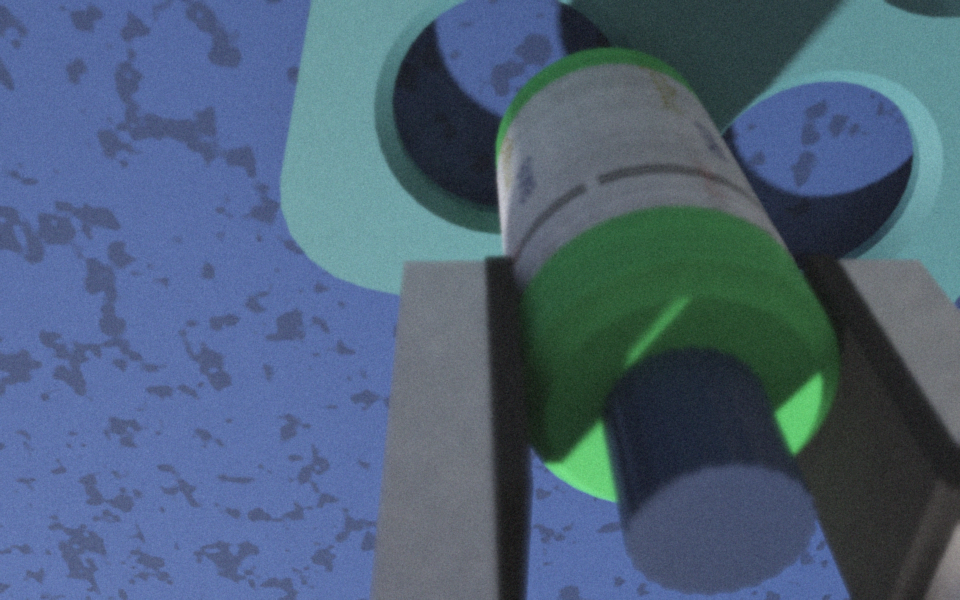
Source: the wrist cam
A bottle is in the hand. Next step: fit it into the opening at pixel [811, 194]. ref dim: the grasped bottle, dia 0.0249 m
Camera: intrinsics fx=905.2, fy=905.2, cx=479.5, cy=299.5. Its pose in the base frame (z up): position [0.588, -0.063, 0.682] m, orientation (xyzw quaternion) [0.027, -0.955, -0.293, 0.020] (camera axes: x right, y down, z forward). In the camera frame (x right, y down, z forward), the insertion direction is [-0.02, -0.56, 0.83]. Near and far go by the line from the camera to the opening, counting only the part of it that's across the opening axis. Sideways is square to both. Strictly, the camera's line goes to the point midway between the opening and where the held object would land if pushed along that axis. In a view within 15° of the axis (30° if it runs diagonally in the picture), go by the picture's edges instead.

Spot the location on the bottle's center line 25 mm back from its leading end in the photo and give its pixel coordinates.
[632, 251]

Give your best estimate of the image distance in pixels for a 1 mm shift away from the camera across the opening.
6.6

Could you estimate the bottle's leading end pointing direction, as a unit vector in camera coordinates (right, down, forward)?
[-0.02, -0.56, 0.83]

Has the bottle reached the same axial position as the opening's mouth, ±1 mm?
yes

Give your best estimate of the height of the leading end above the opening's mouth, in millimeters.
0.2

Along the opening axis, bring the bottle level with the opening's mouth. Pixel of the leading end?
[598, 143]

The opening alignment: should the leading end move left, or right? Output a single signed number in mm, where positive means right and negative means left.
19.5

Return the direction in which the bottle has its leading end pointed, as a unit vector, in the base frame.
[0.00, 0.00, -1.00]

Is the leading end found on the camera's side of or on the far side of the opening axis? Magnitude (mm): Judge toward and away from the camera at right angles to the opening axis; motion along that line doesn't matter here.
20.4 mm to the camera's side

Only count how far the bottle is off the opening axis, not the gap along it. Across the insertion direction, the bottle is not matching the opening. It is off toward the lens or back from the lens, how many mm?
Toward the lens, 20.4 mm.

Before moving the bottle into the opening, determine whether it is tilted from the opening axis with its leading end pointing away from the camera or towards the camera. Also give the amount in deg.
0°

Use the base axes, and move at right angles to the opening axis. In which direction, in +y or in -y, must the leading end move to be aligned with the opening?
+y

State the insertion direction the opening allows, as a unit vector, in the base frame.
[0.00, 0.00, -1.00]
